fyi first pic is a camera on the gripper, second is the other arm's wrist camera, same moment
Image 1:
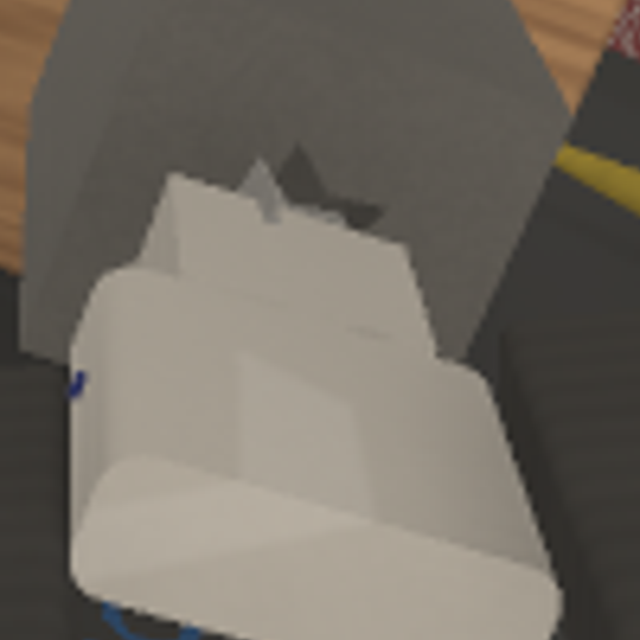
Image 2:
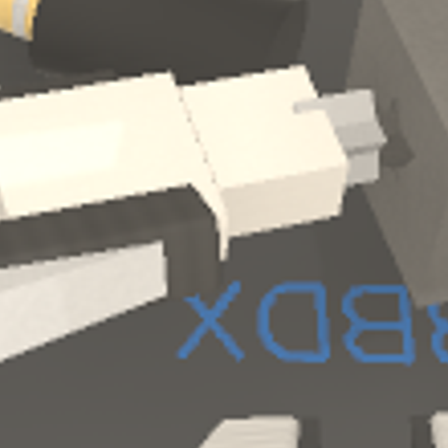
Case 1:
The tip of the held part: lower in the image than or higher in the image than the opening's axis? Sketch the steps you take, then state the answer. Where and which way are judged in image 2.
Tip at (370, 130), opening at (393, 143)
Gap along the axis ≈ 1.6 mm
Pushed straight in, it lands at (385, 128)
Its miss has a component of 16.3 px toward the top of the picture
Scale that way ≈ 9.85 px/mm
Offset = 16.3 / 9.85 = 1.7 mm
=> Higher
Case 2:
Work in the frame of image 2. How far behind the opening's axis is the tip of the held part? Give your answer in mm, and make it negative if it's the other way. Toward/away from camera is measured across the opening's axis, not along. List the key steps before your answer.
Image 2: tip at (370, 130), opening at (393, 143)
Image 1: tip at (256, 237), opening at (293, 234)
Let g be the gap along the axis, d the offset away from image 2's camera, and s the offset downward in image 2
s ≈ -1.7 mm
In image 2 it looks 2.1 mm out along the axis: 0.94 g + 0.34 d = 2.1
In image 1 it looks -2.0 mm across the axis (right is positive): -0.94 d + 0.34 s = -2.0
Solving: g = 1.7 mm, d = 1.5 mm
=> 1.5
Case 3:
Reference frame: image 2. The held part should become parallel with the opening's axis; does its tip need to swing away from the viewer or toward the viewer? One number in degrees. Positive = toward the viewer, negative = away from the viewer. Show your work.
If it were straight, the held part would be seen about 71° from end-on
It's seen about 71° from end-on
Its tail end leans 71 - 71 = 0°
=> 0
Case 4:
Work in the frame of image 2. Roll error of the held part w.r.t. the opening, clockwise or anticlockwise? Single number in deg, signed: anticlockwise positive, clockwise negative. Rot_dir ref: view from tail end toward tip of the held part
1
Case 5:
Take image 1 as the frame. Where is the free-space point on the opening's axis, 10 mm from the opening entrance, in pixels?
(308, 306)
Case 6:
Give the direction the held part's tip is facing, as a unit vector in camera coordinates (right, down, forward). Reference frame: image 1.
[-0.07, -0.39, 0.92]
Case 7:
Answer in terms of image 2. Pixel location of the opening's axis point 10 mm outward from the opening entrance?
(300, 160)
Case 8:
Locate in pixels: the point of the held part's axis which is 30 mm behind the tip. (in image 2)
(82, 185)
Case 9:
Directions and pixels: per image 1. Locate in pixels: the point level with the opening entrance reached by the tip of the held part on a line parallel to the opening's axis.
(254, 225)
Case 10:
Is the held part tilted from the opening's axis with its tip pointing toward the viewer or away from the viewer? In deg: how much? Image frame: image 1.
0°
